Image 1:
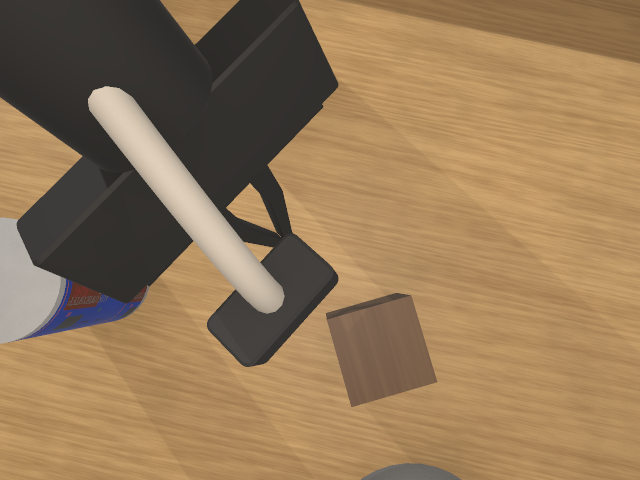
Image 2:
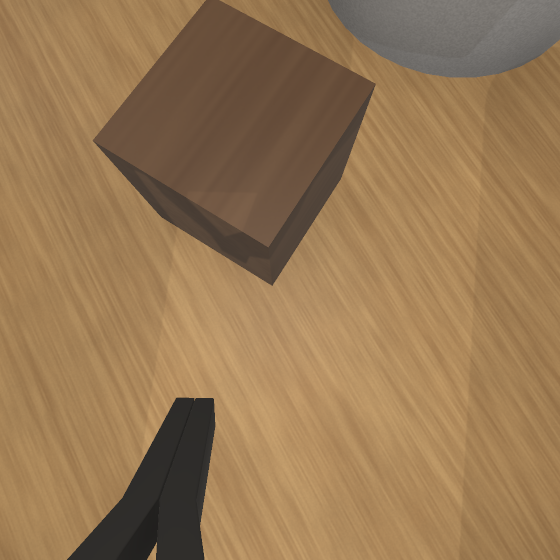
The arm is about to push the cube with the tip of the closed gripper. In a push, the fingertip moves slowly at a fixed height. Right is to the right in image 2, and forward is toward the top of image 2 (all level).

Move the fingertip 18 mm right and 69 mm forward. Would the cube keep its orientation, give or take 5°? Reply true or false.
false
